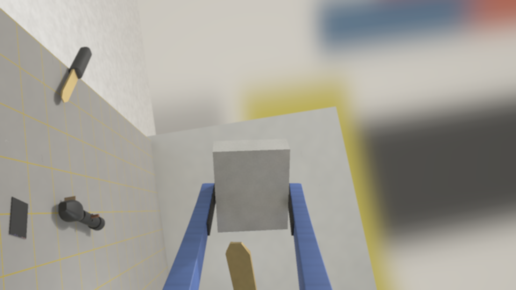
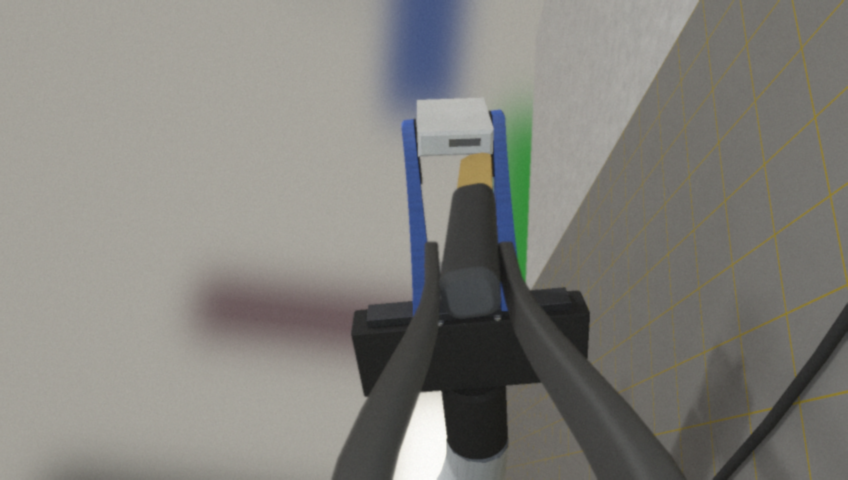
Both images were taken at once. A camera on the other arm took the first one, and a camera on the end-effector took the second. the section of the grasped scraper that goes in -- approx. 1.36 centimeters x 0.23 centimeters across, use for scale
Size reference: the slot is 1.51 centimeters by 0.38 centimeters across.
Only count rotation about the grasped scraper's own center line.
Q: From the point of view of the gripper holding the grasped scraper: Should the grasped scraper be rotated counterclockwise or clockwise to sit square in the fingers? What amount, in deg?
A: 13° clockwise

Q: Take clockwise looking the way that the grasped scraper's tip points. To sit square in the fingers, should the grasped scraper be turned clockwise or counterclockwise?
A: clockwise

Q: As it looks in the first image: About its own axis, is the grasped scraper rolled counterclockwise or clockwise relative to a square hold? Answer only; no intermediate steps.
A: clockwise

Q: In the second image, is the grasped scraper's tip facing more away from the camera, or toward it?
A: away

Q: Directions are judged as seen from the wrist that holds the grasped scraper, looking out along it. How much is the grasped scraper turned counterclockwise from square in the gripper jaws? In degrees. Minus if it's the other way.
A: 13
